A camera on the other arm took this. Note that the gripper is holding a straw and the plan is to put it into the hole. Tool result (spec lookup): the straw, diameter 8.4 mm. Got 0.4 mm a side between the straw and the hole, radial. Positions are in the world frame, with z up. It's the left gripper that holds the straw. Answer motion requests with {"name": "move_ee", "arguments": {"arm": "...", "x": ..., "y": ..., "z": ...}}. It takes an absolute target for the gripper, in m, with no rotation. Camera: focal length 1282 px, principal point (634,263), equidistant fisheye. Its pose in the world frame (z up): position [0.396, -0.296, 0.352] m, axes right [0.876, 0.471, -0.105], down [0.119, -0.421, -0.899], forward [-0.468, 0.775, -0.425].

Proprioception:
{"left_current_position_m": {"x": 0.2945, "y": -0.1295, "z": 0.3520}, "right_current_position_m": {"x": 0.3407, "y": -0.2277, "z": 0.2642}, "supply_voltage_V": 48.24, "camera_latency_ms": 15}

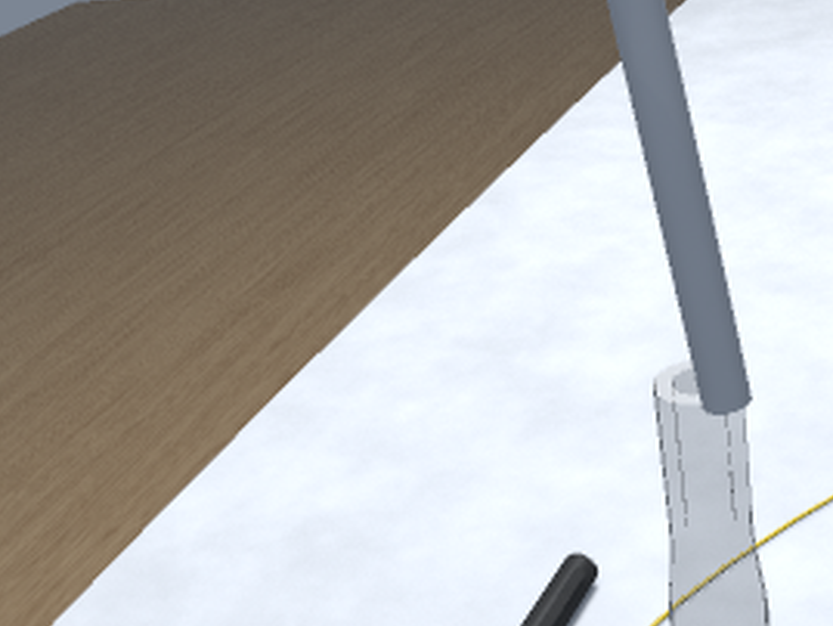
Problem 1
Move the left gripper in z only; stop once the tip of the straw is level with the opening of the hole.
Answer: {"name": "move_ee", "arguments": {"arm": "left", "x": 0.2945, "y": -0.1295, "z": 0.3502}}
